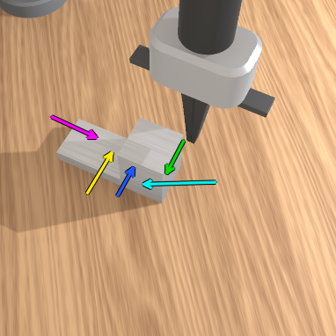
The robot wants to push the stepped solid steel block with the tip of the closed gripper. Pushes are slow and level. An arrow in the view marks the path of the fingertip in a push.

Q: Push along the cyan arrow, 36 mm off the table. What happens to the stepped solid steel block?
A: It slides, and turns clockwise by about 20° (seen from above).
